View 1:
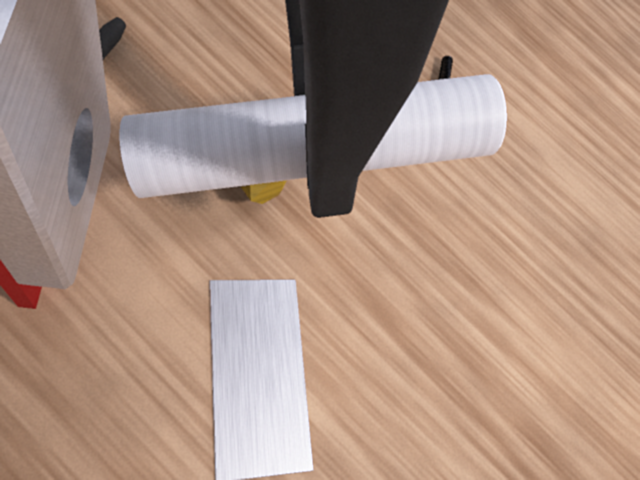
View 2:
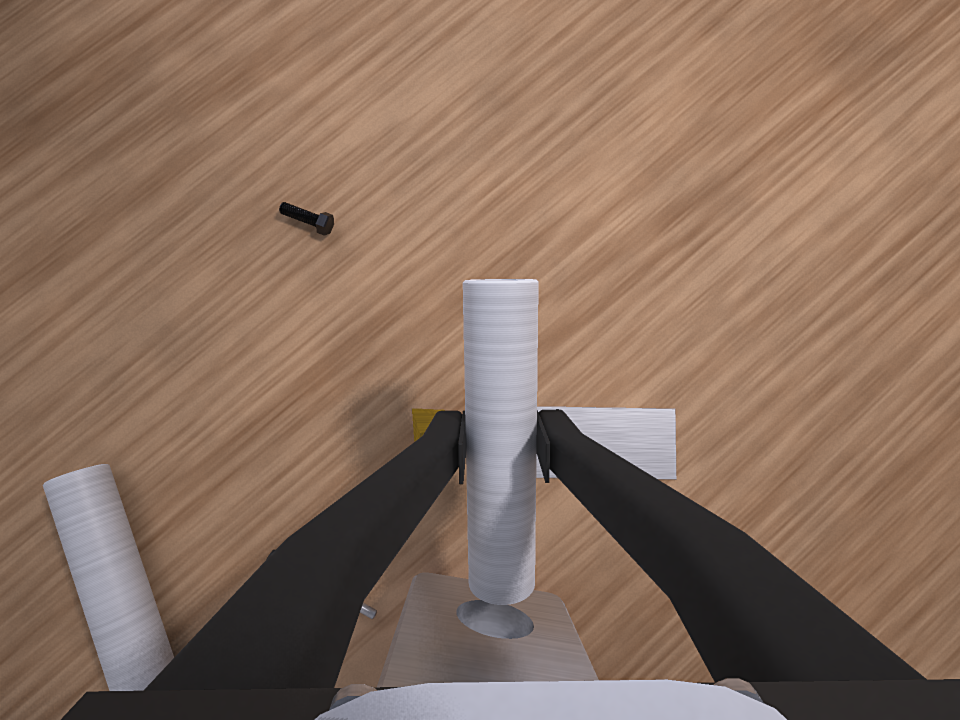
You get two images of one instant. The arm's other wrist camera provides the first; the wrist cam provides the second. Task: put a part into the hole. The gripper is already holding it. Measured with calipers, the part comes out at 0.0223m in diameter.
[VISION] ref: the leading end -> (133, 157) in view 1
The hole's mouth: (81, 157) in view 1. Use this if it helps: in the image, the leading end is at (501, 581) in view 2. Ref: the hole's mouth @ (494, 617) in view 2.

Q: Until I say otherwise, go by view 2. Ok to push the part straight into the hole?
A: No. Swing the part's tail end 8.3 deg right and 17.4 deg away from the camera, pivoting on its leading end. Move the part 4.7 mm away from the camera. Then slide it straight in.
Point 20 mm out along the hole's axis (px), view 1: (156, 171)
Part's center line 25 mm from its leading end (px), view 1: (225, 146)
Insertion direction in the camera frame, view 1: [-0.96, -0.15, -0.24]
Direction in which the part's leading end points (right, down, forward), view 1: [-0.99, 0.13, -0.05]
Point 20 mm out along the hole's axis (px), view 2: (504, 558)
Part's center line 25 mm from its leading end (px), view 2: (501, 513)
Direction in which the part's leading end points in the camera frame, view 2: [0.01, 0.98, 0.20]
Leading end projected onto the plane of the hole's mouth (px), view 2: (494, 624)
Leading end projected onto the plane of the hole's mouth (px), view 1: (79, 147)
